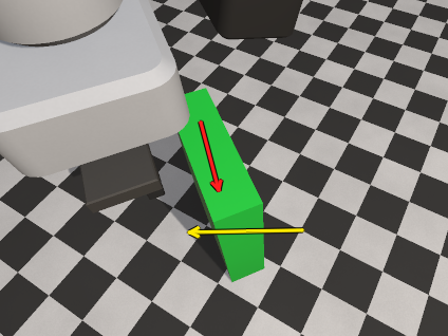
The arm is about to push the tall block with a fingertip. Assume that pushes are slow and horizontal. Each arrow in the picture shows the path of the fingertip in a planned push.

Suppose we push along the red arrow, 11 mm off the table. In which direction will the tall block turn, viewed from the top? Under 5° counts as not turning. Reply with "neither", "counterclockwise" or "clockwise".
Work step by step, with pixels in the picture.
The push goes from (200, 122) to (218, 190).
In the picture, it goes mostly down.
The center of mass is at (220, 192). Projected to the push's height, it's at (225, 216).
The push's line passes through the center of mass.
Pushing down, through the center of mass, slides it with almost no turn.
Answer: neither
